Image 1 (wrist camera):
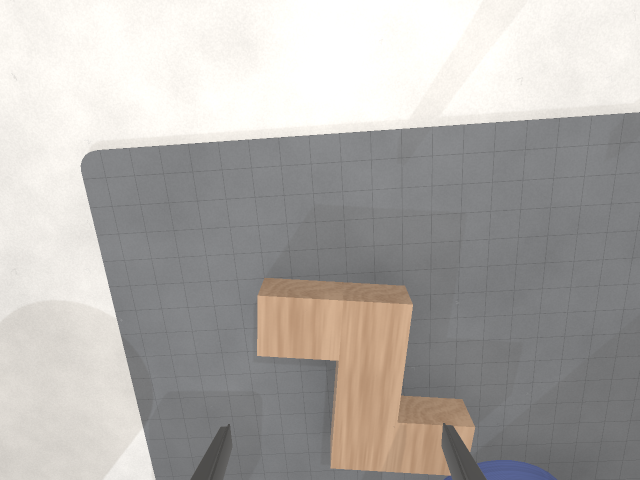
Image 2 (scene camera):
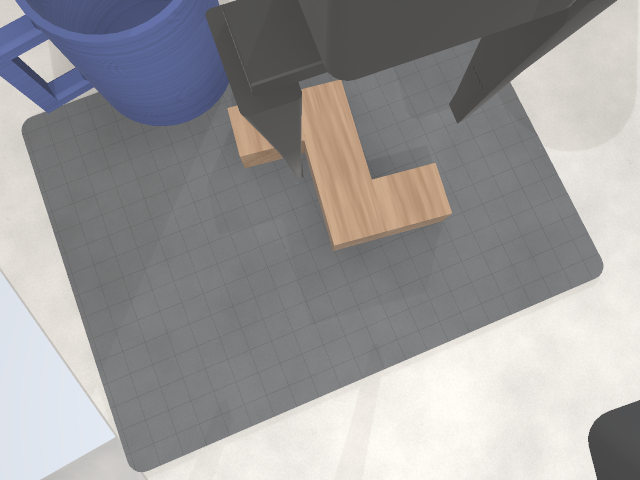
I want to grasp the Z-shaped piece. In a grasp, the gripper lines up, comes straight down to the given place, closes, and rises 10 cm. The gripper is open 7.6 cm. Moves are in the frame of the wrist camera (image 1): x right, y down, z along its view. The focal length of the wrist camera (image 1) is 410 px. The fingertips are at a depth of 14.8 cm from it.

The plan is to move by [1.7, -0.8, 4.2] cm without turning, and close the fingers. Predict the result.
It's held firmly, and lifts cleanly.
